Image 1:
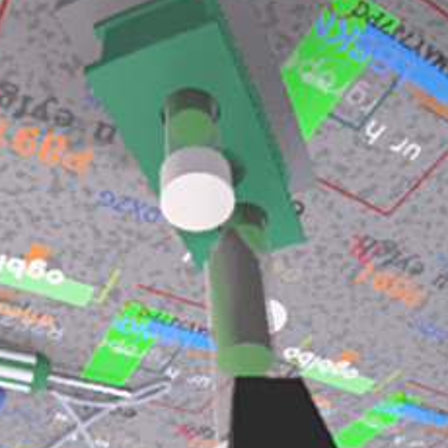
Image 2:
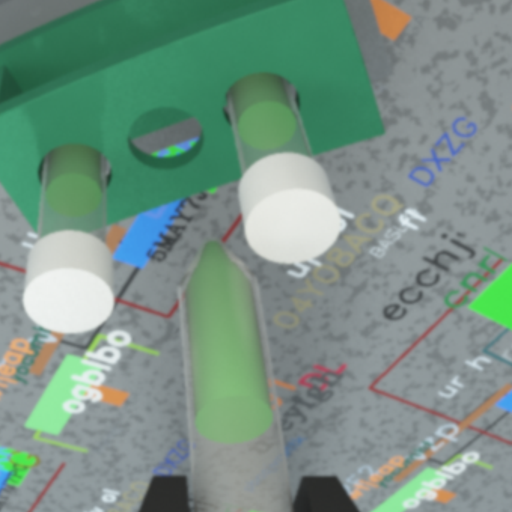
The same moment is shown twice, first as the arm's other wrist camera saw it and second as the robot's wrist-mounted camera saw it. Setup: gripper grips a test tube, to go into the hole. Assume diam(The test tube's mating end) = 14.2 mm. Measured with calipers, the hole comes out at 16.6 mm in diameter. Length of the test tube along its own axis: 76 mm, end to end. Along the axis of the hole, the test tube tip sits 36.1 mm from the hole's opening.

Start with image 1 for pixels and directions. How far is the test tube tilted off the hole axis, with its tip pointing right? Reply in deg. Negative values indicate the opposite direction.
0
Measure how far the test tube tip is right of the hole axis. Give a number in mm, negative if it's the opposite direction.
1
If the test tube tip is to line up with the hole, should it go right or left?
Left
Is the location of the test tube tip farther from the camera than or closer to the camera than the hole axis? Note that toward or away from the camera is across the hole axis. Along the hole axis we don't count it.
Closer
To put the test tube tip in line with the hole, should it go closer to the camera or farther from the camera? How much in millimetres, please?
Farther, 7 mm
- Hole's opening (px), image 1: (218, 170)
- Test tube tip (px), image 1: (230, 230)
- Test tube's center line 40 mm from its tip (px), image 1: (244, 354)
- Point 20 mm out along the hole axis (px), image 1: (223, 211)
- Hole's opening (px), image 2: (165, 139)
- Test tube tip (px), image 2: (212, 243)
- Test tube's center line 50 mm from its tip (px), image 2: (238, 463)
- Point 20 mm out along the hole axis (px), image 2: (170, 192)
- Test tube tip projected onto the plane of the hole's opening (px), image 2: (197, 139)
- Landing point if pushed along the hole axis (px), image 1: (220, 152)
